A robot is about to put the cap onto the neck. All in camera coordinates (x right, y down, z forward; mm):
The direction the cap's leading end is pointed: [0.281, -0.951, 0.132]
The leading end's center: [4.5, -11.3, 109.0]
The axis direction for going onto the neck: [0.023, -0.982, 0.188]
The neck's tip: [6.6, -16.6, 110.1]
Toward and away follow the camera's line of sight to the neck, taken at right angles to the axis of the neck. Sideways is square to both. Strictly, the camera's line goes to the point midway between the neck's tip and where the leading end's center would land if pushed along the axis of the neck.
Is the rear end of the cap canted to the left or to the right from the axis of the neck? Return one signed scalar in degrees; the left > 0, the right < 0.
+15

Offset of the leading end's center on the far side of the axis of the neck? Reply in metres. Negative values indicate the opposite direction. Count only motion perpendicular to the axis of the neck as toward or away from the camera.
0.000

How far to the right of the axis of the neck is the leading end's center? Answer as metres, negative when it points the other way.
-0.002

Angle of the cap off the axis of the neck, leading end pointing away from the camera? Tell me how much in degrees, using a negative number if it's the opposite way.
-2
